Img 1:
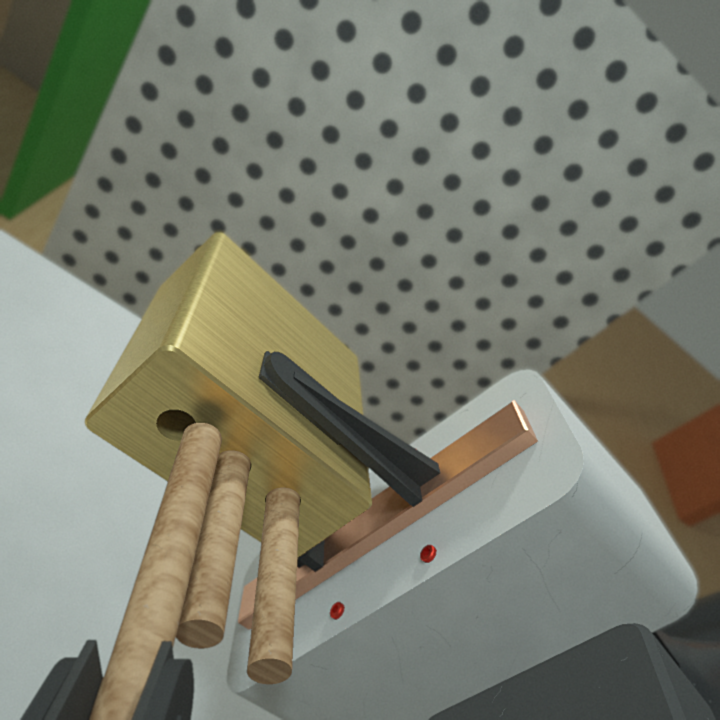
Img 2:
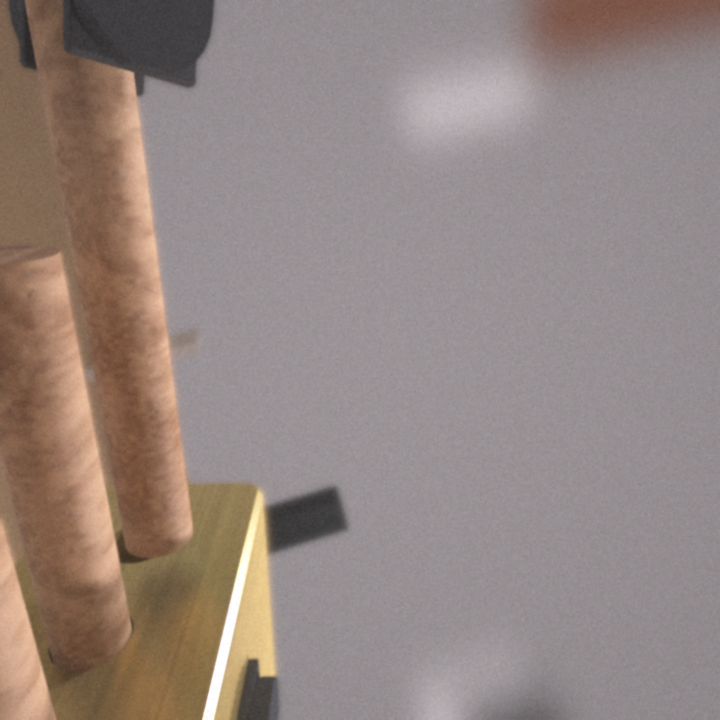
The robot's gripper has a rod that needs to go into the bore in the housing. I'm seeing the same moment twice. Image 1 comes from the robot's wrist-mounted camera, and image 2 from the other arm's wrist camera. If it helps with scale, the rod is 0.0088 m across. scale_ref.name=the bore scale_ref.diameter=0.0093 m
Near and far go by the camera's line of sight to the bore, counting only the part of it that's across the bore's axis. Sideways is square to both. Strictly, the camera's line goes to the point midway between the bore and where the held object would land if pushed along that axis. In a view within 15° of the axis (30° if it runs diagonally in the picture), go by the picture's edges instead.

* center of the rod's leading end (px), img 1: x=202, y=438
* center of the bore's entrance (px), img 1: x=176, y=425
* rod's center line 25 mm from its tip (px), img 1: x=179, y=520
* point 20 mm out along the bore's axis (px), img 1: x=156, y=484
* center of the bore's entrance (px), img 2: x=139, y=541
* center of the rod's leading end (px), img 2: x=159, y=535
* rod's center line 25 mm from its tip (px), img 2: x=132, y=365
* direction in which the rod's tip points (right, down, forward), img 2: [0.00, 0.93, 0.37]
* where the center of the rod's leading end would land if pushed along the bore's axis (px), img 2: x=163, y=563
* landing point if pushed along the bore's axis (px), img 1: x=206, y=425

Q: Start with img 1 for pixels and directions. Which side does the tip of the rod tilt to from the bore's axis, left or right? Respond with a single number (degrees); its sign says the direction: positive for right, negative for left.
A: 0.2
